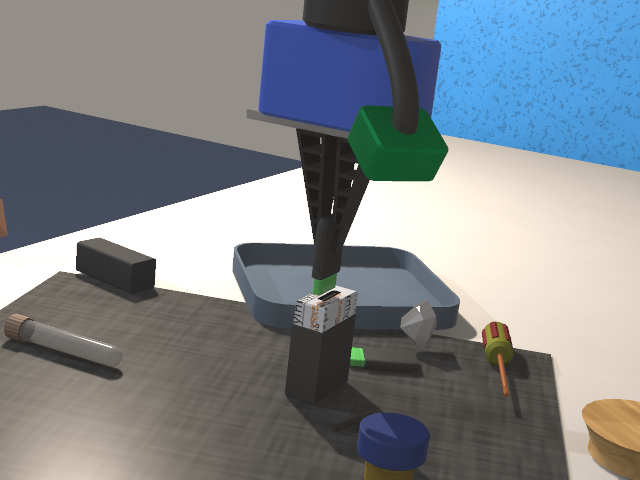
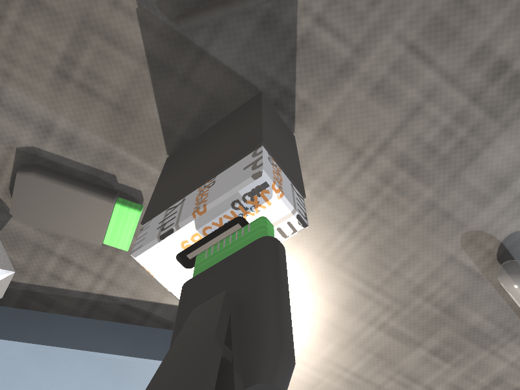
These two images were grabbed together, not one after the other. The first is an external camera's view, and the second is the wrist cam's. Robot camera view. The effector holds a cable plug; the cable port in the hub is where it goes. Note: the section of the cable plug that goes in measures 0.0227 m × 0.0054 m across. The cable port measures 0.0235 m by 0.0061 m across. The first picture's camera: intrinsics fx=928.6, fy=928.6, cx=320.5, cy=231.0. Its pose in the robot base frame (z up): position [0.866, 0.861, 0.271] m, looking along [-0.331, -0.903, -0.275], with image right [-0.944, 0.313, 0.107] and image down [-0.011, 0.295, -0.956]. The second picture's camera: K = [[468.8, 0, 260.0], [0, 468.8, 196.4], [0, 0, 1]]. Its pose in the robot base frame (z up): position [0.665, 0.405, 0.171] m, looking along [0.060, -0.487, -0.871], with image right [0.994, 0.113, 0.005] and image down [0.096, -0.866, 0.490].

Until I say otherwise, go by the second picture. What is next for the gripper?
Move the cable plug 5.5 mm left and 4.5 mm to the far side. Then slide it straight in.
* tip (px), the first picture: (324, 290)
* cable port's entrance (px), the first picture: (329, 295)
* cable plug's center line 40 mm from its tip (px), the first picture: (330, 230)
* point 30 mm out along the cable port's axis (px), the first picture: (334, 251)
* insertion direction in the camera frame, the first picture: [-0.11, 0.96, 0.27]
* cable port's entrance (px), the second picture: (213, 243)
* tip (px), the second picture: (234, 242)
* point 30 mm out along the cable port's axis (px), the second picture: (201, 323)
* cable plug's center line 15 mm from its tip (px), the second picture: (231, 280)
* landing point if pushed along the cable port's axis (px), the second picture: (235, 231)
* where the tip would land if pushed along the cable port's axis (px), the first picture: (323, 298)
